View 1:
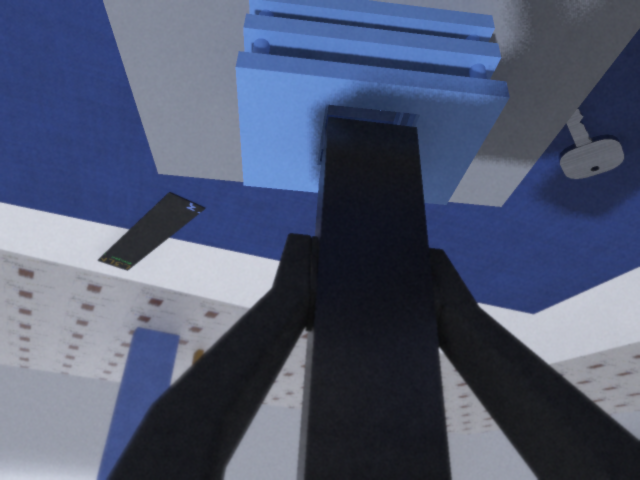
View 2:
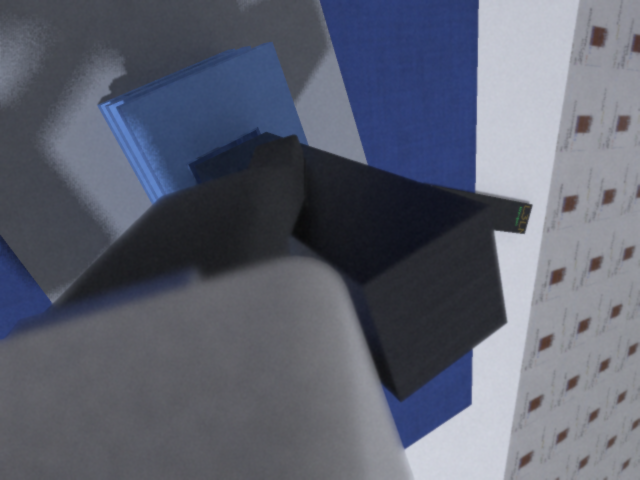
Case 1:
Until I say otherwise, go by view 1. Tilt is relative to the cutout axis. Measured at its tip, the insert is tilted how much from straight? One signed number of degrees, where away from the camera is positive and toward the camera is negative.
+6.2°
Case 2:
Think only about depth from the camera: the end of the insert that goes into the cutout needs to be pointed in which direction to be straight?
Toward the camera
